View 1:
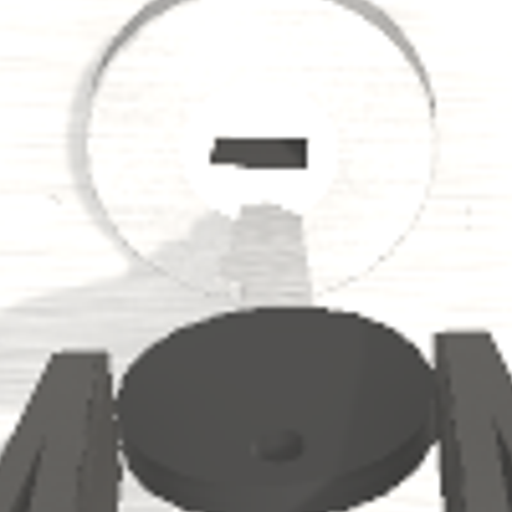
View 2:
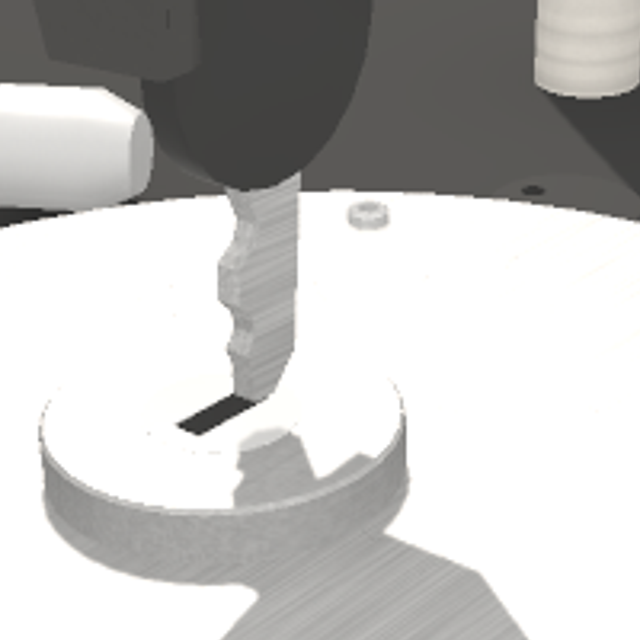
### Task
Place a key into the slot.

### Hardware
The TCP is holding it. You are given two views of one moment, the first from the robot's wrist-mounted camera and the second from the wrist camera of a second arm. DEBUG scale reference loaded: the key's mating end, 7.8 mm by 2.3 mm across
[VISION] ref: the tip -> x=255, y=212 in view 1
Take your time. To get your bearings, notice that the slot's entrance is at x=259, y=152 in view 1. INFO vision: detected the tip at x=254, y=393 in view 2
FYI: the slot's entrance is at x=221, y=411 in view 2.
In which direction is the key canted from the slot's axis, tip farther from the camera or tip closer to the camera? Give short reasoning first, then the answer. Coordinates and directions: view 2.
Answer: If it were straight, the key would be seen about 61° from end-on
It's seen about 64° from end-on
Its back end leans 64 - 61 = 3° farther from the camera, so its tip points closer to the camera
So: Closer
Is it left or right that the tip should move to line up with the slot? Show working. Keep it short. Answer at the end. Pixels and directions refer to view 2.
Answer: Tip at x=254, y=393, slot at x=221, y=411
Gap along the axis ≈ 3.4 mm
Pushed straight in, it lands at x=255, y=428
Its miss has a component of 33.1 px right
Scale that way ≈ 11.86 px/mm
Offset = 33.1 / 11.86 = 2.8 mm
So: Left
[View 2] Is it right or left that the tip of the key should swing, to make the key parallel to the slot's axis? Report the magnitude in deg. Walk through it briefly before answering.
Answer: Tip at x=254, y=393
30 mm back along its center line: x=261, y=35
If it were straight, that would be at x=236, y=42
The difference has a component of 26.3 px right
At about 13.34 px/mm, that's 26.3 / 13.34 = 2.0 mm
Its back end leans asin(2.0 / 30) = 4° that way, so its tip points left
So: Right, 4°
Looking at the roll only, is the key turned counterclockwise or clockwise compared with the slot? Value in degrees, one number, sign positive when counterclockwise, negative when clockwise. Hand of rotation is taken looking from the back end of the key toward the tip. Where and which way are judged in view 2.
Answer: 5
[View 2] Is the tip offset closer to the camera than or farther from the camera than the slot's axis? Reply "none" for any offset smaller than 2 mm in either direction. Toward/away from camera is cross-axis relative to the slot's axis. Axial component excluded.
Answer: Closer
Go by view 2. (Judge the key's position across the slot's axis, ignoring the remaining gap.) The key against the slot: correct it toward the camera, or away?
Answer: away
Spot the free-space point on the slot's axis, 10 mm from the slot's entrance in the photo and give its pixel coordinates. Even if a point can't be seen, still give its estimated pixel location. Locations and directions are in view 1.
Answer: x=255, y=207
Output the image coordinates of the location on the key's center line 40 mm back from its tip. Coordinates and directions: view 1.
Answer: x=284, y=483
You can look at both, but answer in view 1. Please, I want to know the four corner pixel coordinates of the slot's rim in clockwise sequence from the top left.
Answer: x=211, y=136, x=308, y=139, x=307, y=169, x=211, y=166
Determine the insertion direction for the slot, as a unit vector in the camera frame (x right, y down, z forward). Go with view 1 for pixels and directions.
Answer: [0.06, -0.48, 0.87]
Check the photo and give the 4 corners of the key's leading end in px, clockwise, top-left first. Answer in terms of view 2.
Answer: x=234, y=394, x=252, y=385, x=273, y=393, x=255, y=402
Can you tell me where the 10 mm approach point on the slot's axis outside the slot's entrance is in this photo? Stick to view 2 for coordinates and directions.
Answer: x=215, y=306
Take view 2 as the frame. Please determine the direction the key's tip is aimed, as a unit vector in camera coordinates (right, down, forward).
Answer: [-0.03, 0.89, 0.46]
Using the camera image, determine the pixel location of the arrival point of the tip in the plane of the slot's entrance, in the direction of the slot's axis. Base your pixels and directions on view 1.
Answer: x=256, y=194
